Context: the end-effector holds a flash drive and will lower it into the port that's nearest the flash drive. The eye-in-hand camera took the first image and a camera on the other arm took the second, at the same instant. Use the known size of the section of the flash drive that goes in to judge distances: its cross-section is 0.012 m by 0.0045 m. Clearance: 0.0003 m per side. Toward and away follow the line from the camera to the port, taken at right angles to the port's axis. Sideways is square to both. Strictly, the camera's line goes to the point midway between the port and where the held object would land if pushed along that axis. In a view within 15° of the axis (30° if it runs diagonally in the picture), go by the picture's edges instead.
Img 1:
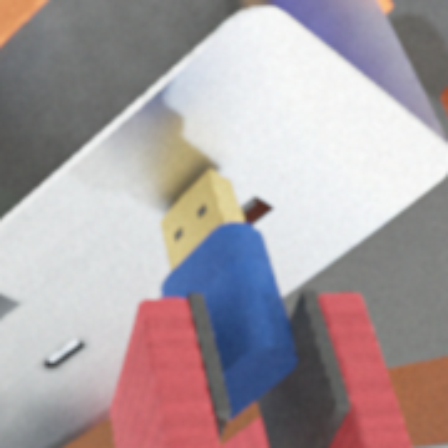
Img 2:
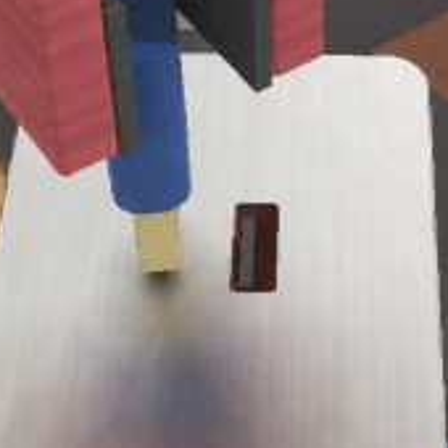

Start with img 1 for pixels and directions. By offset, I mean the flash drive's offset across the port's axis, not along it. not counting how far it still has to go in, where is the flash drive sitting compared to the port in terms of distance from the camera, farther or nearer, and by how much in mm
nearer, 9.4 mm
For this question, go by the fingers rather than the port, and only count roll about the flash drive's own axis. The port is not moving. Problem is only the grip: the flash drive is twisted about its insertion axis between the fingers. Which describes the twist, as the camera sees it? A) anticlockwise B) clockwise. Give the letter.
B
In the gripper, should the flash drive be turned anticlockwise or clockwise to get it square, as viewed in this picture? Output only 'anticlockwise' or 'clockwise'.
anticlockwise
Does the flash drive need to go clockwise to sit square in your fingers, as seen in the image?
No
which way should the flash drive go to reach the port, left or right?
right
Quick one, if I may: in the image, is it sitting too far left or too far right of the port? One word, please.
left
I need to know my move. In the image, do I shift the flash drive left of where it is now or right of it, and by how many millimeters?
Right of it, 4.9 mm
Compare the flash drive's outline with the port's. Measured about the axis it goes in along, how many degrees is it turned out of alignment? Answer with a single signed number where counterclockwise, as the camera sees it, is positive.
+7 degrees
